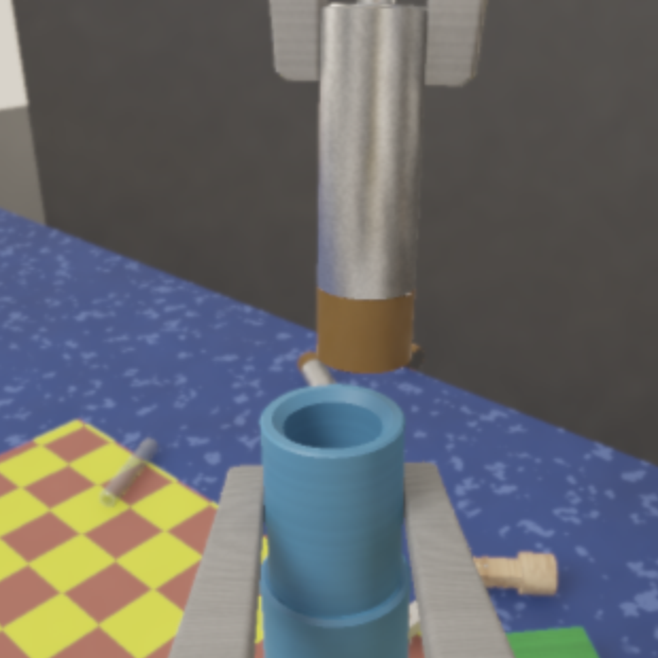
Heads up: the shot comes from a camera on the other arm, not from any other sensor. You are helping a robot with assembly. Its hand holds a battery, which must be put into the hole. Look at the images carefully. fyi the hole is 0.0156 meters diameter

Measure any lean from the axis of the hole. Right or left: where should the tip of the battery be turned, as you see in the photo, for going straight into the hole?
right

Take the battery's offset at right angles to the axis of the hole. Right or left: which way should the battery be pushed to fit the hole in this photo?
It should be pushed to the left.

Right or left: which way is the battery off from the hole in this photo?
It's off to the right.

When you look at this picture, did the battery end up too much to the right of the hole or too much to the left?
right

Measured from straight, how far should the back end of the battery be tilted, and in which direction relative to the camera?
4°, toward the camera

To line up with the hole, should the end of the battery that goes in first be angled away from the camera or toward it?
away
